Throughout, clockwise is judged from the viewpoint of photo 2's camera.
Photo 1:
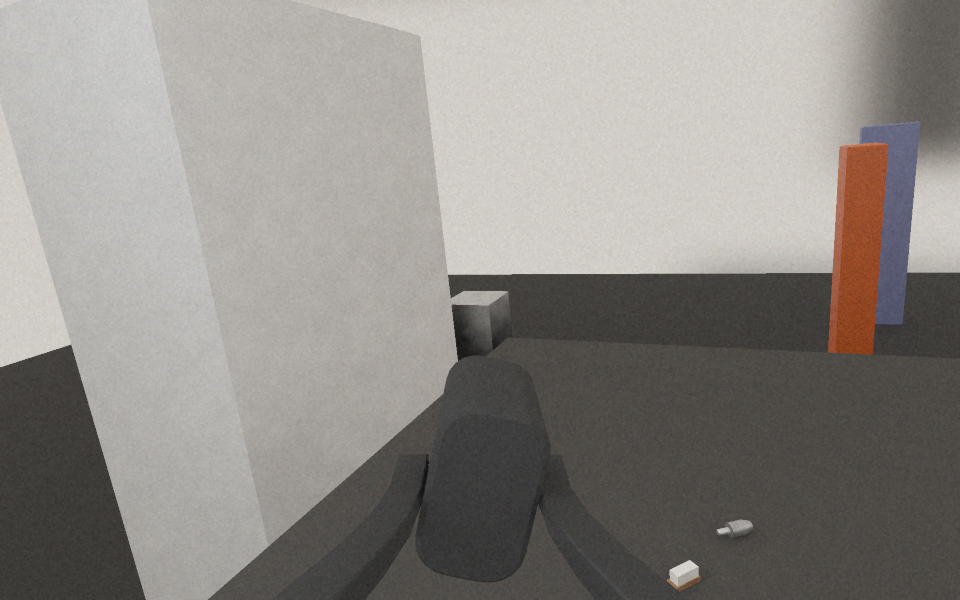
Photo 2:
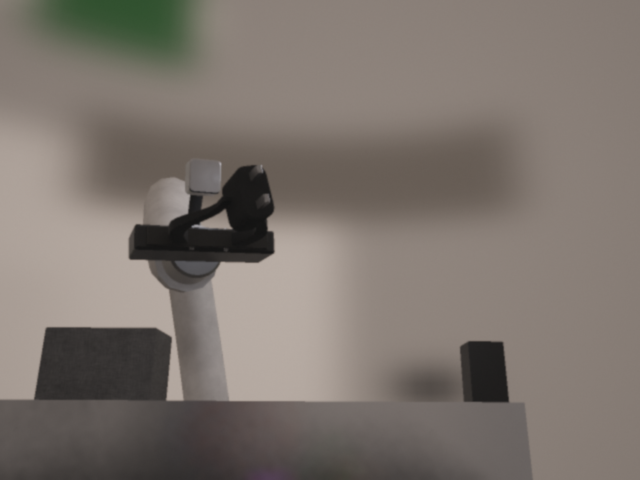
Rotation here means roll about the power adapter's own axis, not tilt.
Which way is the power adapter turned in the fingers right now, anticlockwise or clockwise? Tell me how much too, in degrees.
Anticlockwise, 12 degrees
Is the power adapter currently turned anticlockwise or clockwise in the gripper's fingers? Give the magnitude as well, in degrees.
Anticlockwise, 12 degrees
